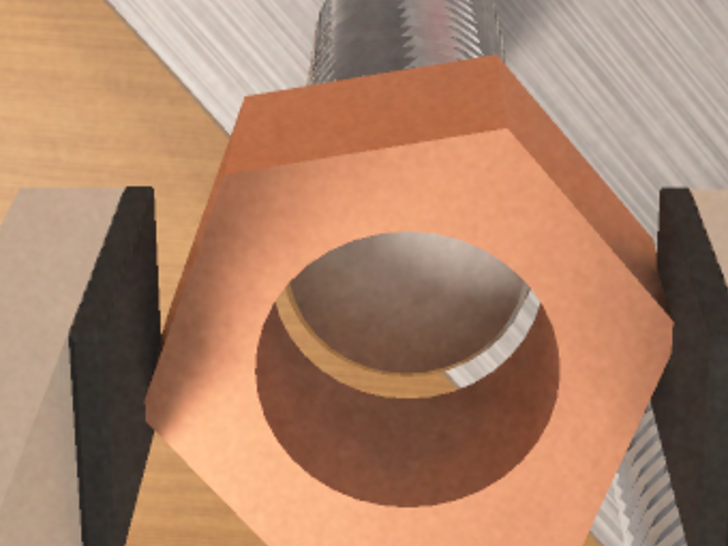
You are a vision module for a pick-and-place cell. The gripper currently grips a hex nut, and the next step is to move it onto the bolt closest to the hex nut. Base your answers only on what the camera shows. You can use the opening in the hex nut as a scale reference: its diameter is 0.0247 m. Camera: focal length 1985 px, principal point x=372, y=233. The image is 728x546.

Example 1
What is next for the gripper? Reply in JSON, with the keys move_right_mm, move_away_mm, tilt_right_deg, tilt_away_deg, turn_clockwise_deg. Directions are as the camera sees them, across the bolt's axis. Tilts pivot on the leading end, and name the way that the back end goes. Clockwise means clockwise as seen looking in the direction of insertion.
{"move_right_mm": -0.1, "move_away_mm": 0.0, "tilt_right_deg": 0, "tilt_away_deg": 0, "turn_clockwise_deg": 0}
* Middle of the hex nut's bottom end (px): x=407, y=275
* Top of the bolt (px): x=406, y=265
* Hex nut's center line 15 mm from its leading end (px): x=407, y=345
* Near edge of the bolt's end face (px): x=406, y=153
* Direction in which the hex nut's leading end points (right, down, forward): [0.02, -0.37, 0.93]
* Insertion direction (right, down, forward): [0.02, -0.37, 0.93]
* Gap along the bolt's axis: 2 mm
